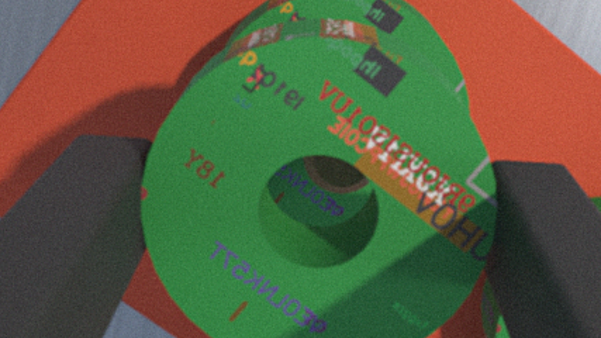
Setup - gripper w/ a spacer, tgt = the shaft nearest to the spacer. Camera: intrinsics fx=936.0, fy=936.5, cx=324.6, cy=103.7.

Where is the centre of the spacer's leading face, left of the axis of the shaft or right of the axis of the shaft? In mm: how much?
4.0 mm left
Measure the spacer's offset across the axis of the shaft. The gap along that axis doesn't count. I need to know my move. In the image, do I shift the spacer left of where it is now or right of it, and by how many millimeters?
Right of it, 4.0 mm
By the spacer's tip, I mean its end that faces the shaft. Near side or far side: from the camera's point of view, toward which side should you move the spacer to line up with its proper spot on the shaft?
Far side
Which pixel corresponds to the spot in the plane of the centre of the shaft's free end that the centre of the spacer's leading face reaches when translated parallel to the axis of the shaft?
(318, 156)
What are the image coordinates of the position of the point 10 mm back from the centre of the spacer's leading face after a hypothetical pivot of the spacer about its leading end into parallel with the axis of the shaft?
(321, 198)
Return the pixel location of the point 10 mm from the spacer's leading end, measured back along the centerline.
(319, 197)
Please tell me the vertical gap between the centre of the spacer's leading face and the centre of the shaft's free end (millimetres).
9.3
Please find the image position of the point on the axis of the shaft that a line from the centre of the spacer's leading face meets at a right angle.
(345, 179)
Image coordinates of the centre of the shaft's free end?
(343, 160)
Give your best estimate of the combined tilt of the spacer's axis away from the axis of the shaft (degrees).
2
